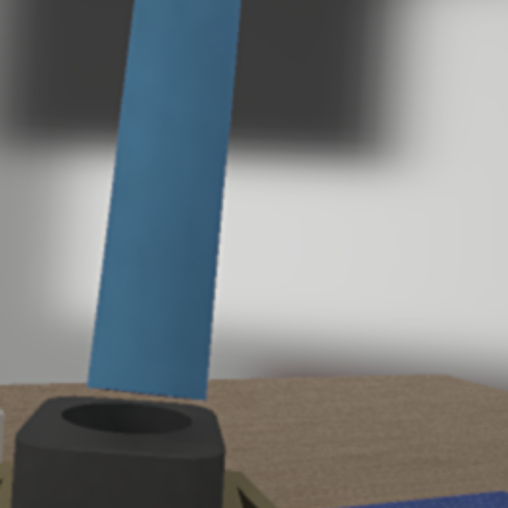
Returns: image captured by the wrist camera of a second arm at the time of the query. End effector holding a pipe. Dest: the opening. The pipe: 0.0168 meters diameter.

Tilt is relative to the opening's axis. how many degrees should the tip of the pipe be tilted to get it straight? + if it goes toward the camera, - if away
-12°
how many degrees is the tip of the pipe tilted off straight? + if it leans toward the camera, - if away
+12°
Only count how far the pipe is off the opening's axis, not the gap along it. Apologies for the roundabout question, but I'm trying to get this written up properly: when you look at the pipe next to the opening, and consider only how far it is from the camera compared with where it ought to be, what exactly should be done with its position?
Move it farther from the camera
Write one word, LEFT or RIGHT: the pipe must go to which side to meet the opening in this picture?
LEFT
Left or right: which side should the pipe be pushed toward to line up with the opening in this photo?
left
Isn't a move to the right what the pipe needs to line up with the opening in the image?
No
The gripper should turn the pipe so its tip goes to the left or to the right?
So the tip goes to the right.
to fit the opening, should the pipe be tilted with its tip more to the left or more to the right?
right
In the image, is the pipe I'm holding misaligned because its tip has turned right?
No
